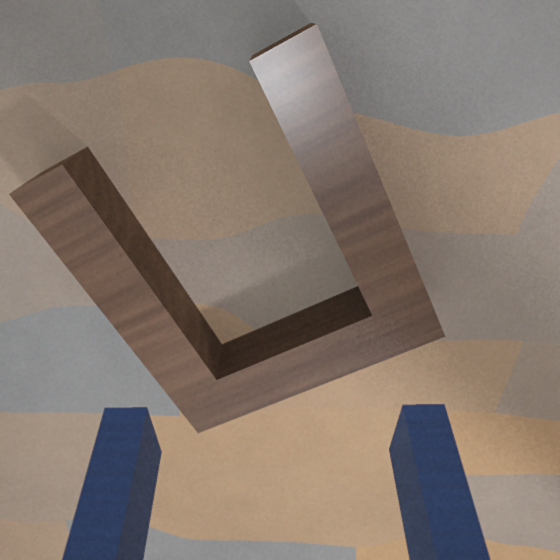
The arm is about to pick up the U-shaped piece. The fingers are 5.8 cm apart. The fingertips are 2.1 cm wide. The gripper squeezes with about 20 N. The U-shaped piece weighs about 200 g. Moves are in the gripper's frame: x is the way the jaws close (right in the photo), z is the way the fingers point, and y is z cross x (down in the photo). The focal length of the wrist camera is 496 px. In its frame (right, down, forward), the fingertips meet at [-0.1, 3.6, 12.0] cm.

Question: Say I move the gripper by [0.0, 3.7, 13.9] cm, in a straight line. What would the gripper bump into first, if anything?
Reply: The U-shaped piece

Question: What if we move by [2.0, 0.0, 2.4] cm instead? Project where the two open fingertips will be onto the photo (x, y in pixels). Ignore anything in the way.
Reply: [240, 350] and [449, 348]

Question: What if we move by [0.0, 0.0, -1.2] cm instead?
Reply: [146, 478] and [404, 475]

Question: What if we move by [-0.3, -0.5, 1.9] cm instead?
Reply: [151, 354] and [371, 352]

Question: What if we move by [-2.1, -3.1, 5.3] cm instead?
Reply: [93, 200] and [303, 199]
